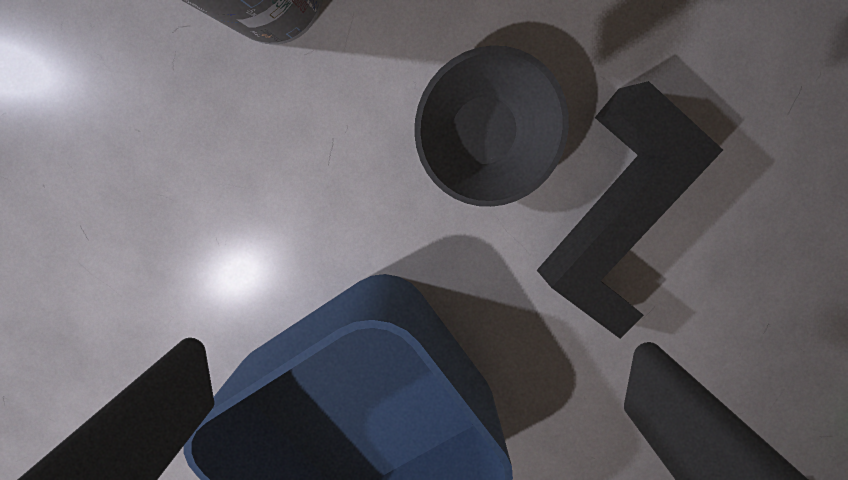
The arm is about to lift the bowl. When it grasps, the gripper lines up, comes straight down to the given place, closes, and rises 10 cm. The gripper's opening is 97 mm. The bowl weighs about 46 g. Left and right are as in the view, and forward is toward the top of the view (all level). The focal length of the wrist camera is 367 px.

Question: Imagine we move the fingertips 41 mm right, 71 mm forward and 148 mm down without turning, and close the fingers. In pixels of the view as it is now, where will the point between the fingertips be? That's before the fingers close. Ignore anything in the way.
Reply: (494, 105)

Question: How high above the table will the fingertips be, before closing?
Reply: 25 mm

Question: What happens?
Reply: It's held firmly, and lifts cleanly.
